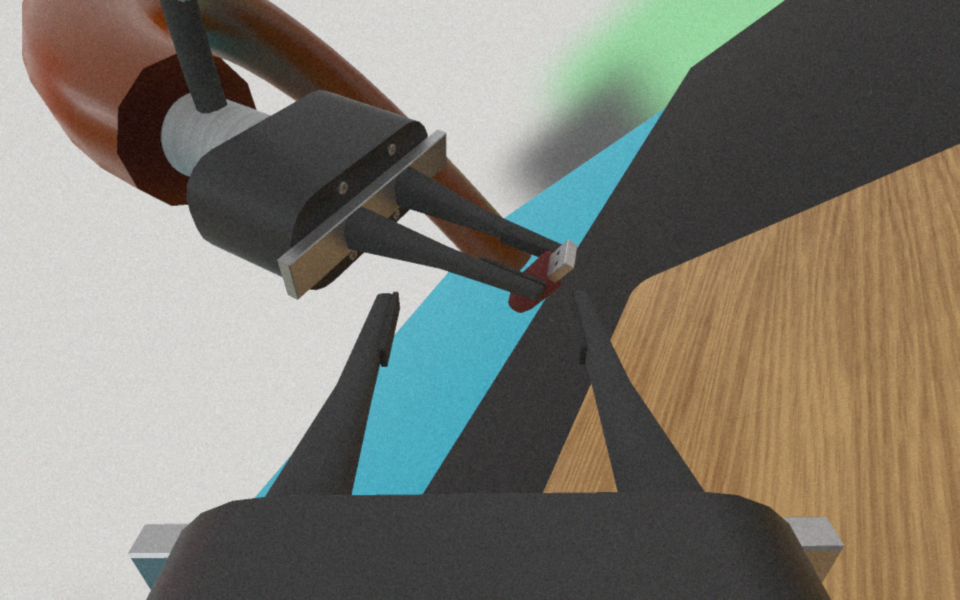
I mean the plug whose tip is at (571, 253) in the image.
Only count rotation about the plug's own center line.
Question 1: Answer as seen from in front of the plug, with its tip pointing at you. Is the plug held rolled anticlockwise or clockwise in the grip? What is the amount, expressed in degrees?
anticlockwise, 17.6°

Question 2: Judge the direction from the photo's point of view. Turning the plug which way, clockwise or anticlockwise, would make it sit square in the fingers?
clockwise

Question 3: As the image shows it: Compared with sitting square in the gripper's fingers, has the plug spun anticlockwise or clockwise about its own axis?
anticlockwise

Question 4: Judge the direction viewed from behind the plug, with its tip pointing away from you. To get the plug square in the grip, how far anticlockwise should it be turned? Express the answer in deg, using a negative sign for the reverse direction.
17.6
